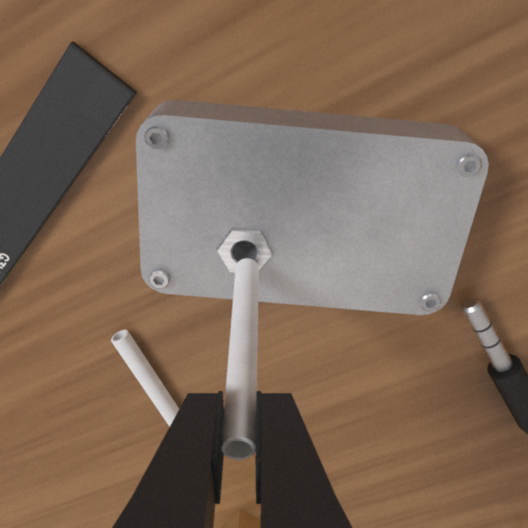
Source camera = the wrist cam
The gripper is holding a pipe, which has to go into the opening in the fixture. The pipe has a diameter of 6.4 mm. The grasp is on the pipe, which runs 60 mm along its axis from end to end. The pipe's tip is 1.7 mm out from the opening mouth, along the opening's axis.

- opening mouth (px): (244, 252)
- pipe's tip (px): (247, 268)
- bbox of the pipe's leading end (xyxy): [235, 258, 258, 277]
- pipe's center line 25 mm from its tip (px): (244, 325)
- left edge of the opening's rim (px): (231, 251)
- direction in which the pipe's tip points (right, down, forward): [0.00, -0.54, 0.84]
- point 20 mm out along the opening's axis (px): (239, 292)
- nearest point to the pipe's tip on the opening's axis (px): (244, 255)
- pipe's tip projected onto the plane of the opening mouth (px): (247, 265)

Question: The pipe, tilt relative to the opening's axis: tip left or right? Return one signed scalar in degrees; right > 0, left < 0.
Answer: -2

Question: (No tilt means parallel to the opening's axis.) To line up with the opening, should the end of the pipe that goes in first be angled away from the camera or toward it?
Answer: away

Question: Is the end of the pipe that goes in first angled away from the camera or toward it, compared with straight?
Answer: toward

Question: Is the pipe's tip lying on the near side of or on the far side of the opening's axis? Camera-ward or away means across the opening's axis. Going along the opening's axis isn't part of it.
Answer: far side

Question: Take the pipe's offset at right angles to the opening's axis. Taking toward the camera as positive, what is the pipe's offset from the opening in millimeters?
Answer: -3.8 mm
